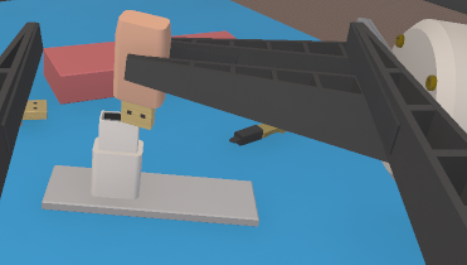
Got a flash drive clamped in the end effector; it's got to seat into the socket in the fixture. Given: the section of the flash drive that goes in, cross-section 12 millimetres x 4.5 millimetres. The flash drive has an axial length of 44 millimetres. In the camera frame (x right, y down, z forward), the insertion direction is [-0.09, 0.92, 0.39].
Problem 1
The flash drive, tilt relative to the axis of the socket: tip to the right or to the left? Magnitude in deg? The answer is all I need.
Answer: right, 1°
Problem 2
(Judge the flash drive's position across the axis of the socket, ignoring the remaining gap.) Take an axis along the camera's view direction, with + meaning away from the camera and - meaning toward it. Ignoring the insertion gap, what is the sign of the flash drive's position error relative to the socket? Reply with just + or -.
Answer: -
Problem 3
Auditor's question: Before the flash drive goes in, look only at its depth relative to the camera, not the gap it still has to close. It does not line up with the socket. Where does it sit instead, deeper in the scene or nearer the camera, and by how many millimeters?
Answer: Nearer the camera, 4.7 mm
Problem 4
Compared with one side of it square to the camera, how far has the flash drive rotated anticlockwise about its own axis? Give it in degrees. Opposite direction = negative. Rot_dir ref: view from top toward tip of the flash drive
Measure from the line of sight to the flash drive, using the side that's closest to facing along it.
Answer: -18
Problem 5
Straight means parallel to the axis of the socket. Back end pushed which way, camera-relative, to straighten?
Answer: Away from the camera.
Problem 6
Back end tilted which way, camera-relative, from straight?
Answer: Toward the camera.
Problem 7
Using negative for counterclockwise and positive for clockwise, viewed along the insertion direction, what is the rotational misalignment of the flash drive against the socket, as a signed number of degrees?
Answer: +17°
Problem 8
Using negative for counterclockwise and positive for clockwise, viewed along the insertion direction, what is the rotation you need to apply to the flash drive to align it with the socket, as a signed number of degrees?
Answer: -17°
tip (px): (137, 122)
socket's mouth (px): (120, 117)
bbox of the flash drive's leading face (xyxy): [120, 115, 154, 130]
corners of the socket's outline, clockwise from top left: (104, 112), (136, 115), (136, 121), (103, 119)
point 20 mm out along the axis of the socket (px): (123, 69)
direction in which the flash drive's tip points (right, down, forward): [-0.08, 0.85, 0.52]
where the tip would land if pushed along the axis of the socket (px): (137, 124)
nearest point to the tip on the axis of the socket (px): (120, 115)
